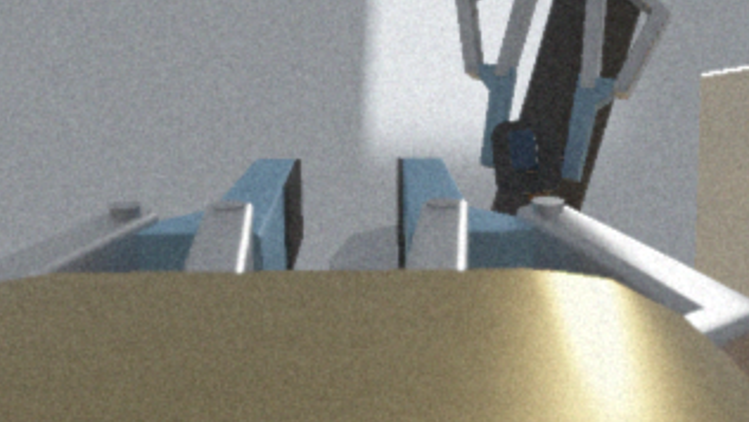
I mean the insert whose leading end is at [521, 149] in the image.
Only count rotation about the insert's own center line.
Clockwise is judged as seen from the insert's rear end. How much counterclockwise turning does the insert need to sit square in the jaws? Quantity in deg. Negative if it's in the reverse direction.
17
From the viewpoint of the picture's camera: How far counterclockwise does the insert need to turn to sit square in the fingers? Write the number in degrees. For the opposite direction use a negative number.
-17
